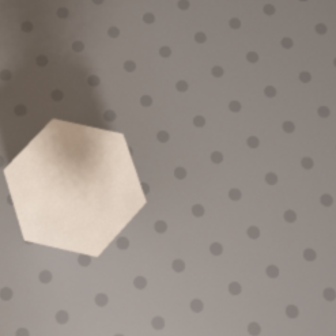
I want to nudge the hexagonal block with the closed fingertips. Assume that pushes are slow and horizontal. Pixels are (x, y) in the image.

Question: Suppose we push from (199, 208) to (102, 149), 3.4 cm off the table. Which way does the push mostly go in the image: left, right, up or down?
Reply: left

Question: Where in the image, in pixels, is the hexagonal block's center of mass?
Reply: (72, 192)

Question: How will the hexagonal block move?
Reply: It slides, and turns counterclockwise by about 30° (seen from above).
